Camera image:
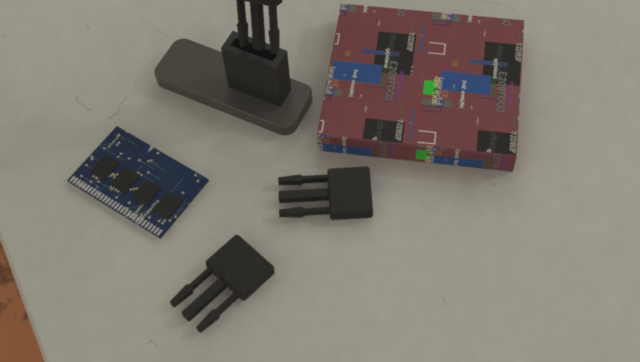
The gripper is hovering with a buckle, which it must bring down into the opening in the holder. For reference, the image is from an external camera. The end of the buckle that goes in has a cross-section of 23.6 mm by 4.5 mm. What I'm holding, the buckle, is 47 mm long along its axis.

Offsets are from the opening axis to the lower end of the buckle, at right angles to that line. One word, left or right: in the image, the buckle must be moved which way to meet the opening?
left
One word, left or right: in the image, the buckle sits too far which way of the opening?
right
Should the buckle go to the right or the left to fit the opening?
It should go to the left.
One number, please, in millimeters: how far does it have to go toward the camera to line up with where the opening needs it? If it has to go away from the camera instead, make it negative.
-3.3 mm
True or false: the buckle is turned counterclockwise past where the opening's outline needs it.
False
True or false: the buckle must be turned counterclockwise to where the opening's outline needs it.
True
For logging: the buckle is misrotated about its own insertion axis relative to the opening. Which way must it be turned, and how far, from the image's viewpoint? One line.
counterclockwise 4 degrees
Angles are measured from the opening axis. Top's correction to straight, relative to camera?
27° toward the camera.
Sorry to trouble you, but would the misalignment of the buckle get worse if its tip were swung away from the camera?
No
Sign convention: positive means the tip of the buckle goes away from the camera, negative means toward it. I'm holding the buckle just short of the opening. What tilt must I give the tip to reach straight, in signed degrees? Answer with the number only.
27
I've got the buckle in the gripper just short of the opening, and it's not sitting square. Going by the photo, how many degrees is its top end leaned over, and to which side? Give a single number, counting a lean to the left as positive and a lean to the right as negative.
-4°
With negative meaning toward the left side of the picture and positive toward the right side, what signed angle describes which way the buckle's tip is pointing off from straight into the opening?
-4°
